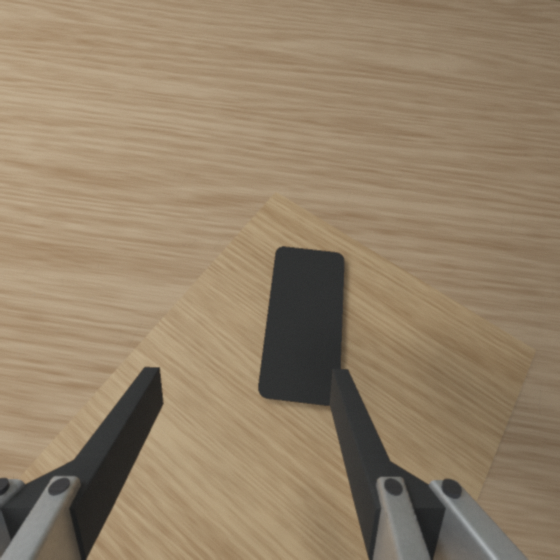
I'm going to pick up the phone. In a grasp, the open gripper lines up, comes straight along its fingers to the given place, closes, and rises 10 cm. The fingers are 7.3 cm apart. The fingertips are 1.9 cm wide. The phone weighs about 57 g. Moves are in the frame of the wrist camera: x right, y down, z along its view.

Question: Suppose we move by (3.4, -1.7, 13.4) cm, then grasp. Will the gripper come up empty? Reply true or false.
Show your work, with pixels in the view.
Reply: Open fingertips: (260, 313) and (346, 314)
Their height above the table: 1.1 cm
Way in: clear.
The fingers overlap it by 0.4 cm from their tips.
Width at the pads: 6.5 cm
Once gripped, the pads press on it about 10° from head-on.
Weight: about 57 g
Center of mass: (304, 319)
The pads can hold that.
Answer: false

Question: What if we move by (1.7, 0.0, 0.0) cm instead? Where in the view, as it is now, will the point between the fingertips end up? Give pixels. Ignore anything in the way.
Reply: (285, 386)

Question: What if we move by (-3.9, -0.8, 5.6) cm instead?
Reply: (191, 342)

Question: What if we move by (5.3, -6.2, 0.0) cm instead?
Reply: (370, 244)

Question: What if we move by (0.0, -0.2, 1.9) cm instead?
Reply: (251, 369)

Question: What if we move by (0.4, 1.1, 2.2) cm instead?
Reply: (260, 394)

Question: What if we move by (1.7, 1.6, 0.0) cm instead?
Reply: (285, 423)

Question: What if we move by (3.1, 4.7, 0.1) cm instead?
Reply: (319, 495)

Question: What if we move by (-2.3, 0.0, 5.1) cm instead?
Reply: (216, 358)
